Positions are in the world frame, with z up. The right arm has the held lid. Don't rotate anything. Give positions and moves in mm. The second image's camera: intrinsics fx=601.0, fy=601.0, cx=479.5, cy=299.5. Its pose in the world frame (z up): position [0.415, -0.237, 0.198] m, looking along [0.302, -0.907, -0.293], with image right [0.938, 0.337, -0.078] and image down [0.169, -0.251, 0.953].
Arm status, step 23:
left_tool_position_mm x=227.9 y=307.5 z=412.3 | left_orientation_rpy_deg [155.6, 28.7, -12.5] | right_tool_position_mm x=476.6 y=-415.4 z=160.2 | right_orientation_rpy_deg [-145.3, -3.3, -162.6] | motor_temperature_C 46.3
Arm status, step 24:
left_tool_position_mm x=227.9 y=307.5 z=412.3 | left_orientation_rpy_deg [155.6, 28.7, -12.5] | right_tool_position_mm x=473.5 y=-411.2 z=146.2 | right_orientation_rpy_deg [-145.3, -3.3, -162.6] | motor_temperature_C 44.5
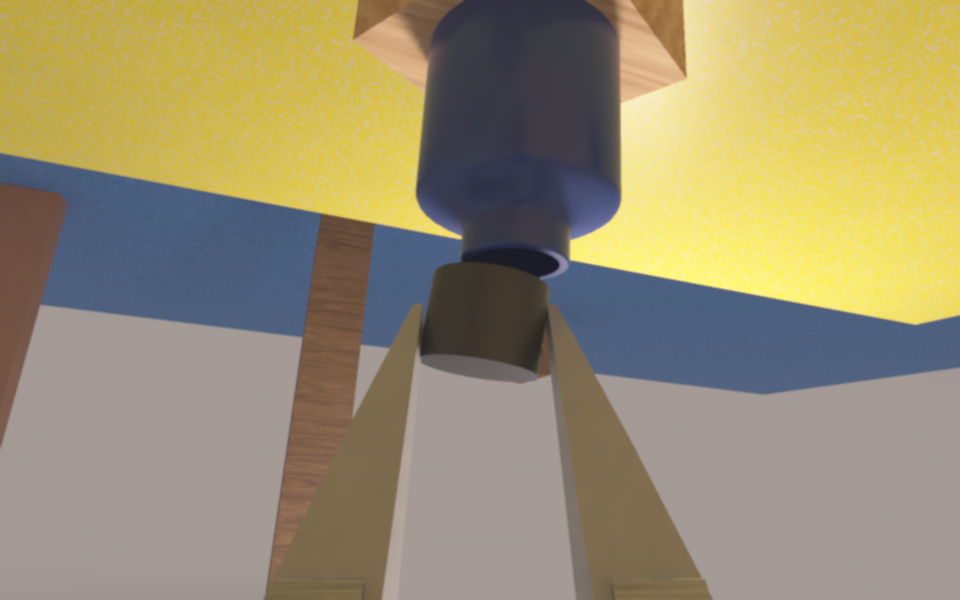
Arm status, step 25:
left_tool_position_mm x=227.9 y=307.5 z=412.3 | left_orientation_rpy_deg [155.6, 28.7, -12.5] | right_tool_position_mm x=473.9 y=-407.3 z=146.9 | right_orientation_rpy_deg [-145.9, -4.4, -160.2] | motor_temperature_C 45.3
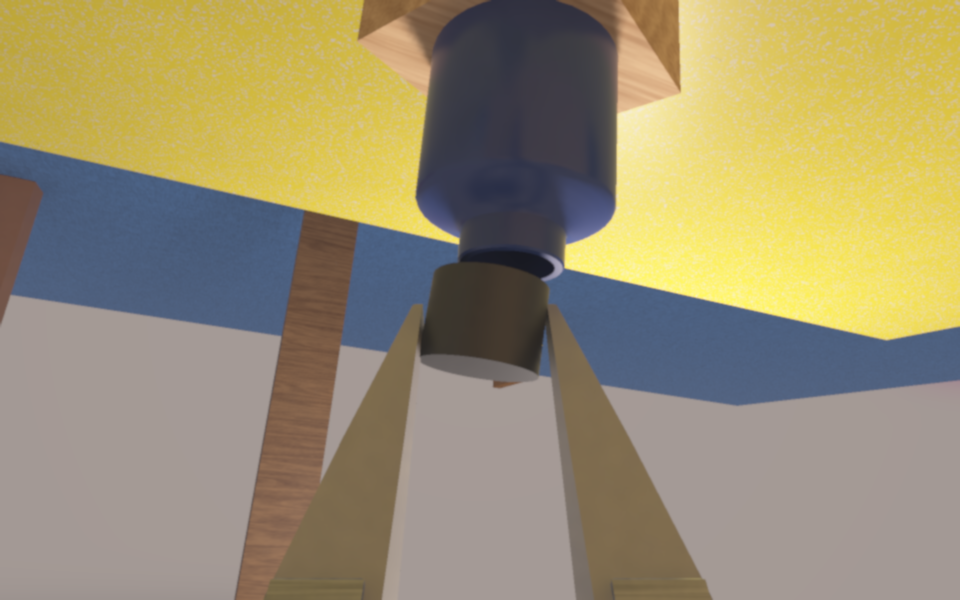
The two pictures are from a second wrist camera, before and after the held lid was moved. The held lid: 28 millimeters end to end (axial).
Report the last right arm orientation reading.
[-145.9, -4.4, -160.2]

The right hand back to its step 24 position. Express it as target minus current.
x=-0.4 y=-3.9 z=-0.7
